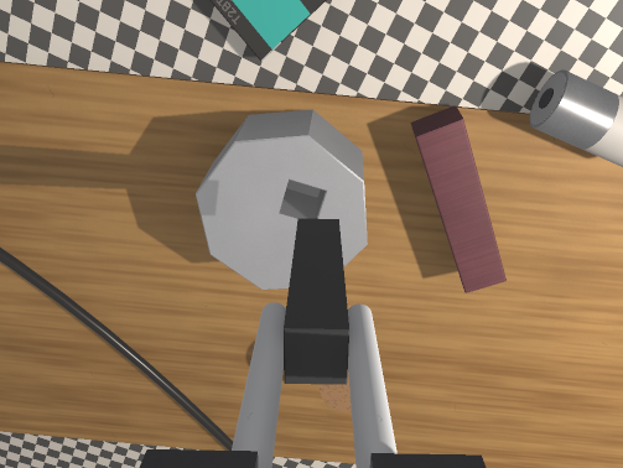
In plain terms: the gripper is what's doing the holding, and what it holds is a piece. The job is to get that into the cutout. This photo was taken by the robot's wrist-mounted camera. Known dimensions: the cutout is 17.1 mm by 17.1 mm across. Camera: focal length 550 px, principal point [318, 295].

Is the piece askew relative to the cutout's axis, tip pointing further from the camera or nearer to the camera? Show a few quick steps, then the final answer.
Tip at [318, 238]
50 mm back along its center line: [317, 294]
If it were straight, that would be at [310, 316]
The difference has a component of 21.9 px nearer to the camera
At about 2.75 px/mm, that's 21.9 / 2.75 = 8.0 mm
Its back end leans asin(8.0 / 50) = 9° that way, so its tip points further from the camera
So: Further

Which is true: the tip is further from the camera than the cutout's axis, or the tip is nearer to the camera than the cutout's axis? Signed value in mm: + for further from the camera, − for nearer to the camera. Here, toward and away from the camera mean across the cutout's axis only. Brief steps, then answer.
Tip at [318, 238], cutout at [302, 202]
Gap along the axis ≈ 44.5 mm
Pushed straight in, it lands at [322, 190]
Its miss has a component of 15.0 px nearer to the camera
Scale that way ≈ 2.08 px/mm
Offset = 15.0 / 2.08 = 7.2 mm
So: -7.2

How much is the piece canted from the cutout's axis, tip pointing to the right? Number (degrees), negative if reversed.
-1

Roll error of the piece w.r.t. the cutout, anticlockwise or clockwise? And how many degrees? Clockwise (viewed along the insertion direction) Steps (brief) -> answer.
Across its tip, its midline runs from [297, 237] to [338, 238]
Matched to the cutout, that would run from [298, 232] to [337, 243]
So it's rolled about 16° anticlockwise
So: 16° anticlockwise

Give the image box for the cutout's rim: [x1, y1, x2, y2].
[278, 180, 325, 224]

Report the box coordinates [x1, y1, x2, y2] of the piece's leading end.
[297, 218, 339, 257]

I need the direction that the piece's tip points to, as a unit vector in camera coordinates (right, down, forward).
[0.01, -0.43, 0.90]

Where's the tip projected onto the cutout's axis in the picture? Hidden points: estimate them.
[294, 251]
